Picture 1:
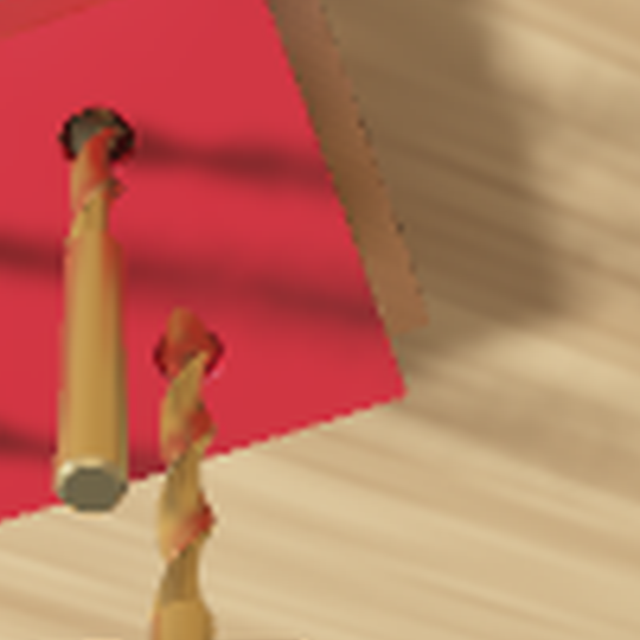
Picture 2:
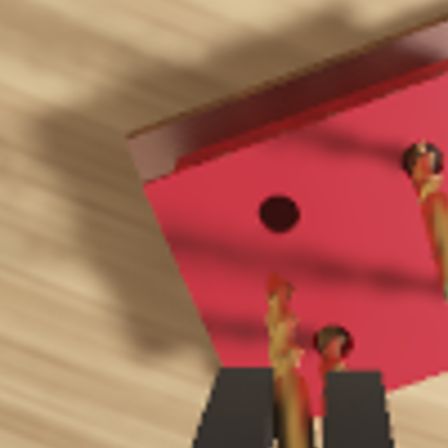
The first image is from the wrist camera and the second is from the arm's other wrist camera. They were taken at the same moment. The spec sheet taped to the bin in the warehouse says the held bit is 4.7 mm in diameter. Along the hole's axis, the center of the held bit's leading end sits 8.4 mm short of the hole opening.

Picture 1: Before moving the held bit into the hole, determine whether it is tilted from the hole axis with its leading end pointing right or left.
right
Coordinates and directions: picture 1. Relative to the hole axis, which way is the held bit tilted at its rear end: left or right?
left
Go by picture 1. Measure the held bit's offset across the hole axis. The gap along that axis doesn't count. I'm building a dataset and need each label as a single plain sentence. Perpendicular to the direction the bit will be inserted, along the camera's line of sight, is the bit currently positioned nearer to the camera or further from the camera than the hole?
It is positioned nearer to the camera.
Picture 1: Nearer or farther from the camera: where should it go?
farther
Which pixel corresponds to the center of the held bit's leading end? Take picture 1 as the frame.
[190, 326]
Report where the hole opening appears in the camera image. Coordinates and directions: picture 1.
[189, 356]
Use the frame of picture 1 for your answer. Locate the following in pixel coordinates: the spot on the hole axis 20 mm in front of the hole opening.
[197, 480]
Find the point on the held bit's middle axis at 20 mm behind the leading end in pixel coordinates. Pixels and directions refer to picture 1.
[187, 465]
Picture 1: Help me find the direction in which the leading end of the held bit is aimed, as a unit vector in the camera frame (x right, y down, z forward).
[0.07, -0.55, 0.83]
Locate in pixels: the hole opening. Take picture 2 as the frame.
[278, 214]
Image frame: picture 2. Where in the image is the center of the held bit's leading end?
[280, 284]
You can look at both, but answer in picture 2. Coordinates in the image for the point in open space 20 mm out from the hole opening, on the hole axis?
[275, 261]
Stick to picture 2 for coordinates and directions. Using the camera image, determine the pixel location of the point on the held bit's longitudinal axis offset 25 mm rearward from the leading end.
[286, 347]
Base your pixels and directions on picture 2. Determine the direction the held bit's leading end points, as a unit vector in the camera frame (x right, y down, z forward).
[-0.09, -0.13, 0.99]
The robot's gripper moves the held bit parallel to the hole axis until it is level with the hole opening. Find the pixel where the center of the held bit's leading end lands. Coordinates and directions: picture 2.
[281, 264]
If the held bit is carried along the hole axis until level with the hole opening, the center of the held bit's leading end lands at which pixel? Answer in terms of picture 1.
[187, 279]
